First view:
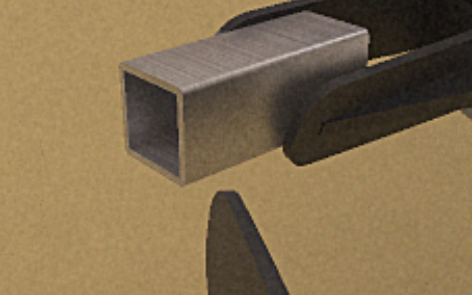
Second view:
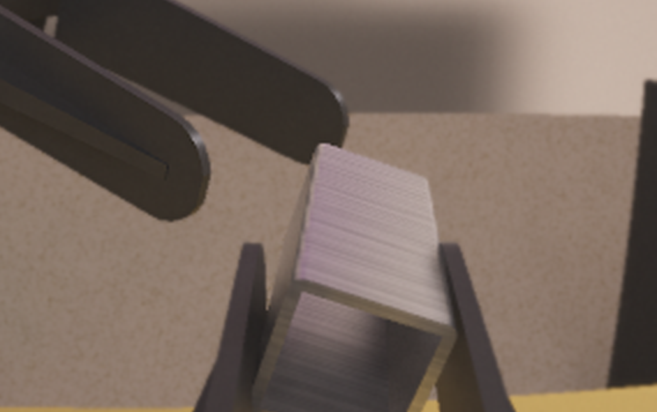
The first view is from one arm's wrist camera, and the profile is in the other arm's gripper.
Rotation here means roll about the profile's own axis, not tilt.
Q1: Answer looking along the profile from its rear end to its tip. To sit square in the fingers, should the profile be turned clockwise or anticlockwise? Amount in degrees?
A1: 18.9° anticlockwise

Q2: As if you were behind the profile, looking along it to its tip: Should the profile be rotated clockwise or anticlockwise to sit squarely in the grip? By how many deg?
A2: 18.9° anticlockwise

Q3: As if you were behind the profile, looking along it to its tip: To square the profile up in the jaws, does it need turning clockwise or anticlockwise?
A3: Anticlockwise
